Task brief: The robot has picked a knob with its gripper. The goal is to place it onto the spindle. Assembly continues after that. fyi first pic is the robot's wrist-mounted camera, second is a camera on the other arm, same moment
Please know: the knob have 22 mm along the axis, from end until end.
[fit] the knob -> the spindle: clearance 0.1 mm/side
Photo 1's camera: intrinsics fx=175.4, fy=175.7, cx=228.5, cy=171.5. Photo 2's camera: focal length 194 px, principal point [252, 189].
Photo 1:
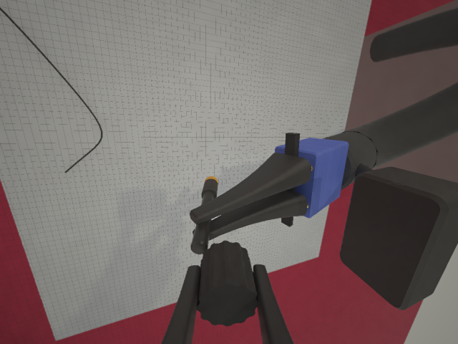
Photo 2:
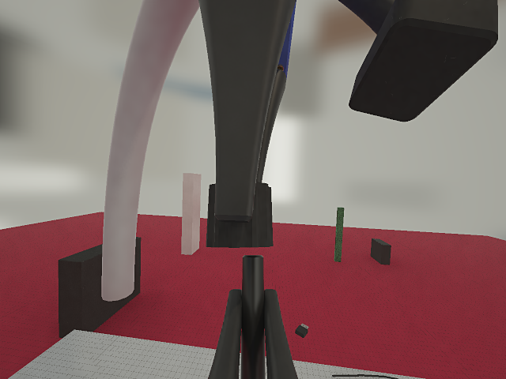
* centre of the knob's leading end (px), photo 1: [225, 259]
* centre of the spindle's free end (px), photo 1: [198, 248]
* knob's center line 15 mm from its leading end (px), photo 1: [227, 288]
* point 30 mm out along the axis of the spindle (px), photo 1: [186, 314]
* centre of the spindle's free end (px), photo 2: [252, 255]
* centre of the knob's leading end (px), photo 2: [239, 246]
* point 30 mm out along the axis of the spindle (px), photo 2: [252, 187]
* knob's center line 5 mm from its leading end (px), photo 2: [239, 232]
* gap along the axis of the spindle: 3.3 mm
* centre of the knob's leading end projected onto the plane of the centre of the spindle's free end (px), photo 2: [239, 255]
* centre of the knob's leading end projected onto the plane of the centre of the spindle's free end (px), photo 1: [225, 254]
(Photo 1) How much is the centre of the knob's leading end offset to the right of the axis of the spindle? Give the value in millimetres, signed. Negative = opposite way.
13.8
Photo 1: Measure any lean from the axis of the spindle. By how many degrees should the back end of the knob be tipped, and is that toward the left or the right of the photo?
3°, toward the left.
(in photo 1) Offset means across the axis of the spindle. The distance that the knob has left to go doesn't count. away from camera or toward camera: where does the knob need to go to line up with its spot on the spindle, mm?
toward camera, 2.6 mm
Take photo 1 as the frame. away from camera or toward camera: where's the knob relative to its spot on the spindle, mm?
away from camera, 2.6 mm
